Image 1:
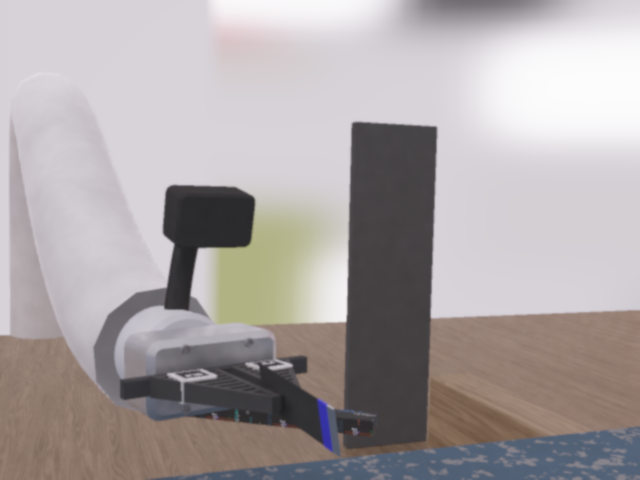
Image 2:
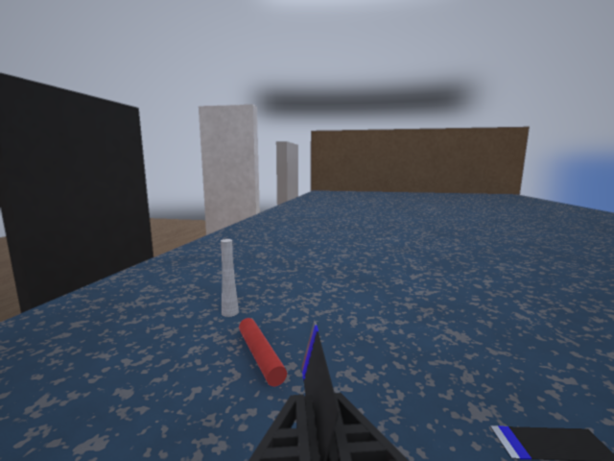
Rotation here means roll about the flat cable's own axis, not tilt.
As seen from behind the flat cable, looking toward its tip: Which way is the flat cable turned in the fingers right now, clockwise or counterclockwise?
clockwise
